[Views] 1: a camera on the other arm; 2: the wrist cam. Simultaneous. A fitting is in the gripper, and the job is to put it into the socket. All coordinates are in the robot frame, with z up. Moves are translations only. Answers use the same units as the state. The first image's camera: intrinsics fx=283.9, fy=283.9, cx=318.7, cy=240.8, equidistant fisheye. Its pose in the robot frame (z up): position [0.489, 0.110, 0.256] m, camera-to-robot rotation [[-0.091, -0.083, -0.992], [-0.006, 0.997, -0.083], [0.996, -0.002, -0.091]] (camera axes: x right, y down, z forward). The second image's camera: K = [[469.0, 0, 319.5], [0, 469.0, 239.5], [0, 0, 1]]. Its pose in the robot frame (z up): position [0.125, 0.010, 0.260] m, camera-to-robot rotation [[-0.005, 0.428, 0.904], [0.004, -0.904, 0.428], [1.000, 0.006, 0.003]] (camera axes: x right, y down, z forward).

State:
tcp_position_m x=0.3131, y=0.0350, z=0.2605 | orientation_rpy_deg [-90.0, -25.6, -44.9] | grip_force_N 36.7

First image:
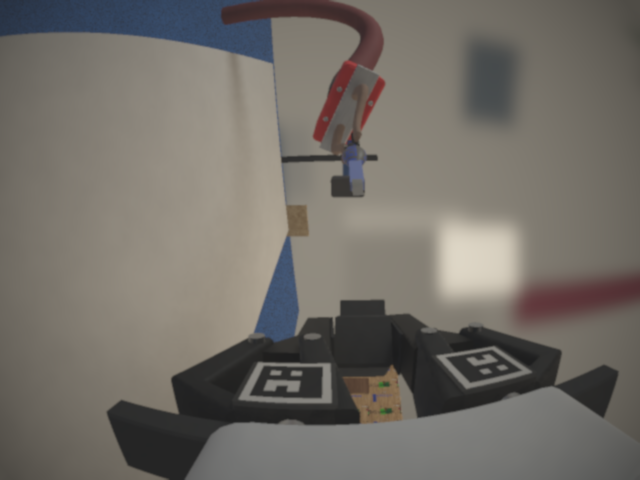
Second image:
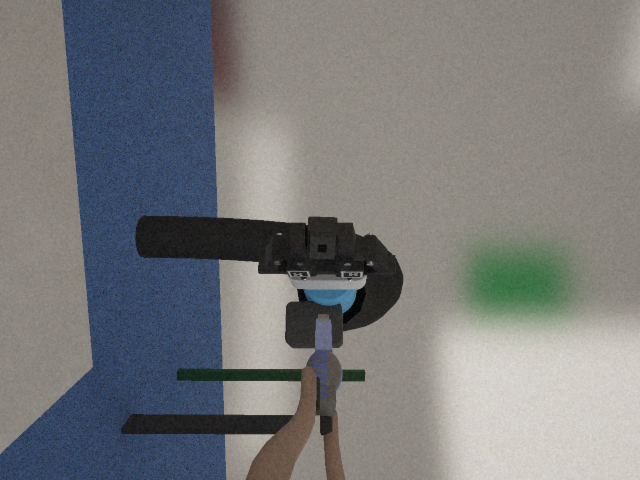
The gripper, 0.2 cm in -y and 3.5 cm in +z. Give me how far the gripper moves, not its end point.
x=0.0000, y=-0.0020, z=0.0350
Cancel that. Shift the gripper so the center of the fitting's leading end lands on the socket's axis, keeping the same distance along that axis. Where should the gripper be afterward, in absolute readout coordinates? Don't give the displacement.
x=0.3118, y=0.0358, z=0.2606
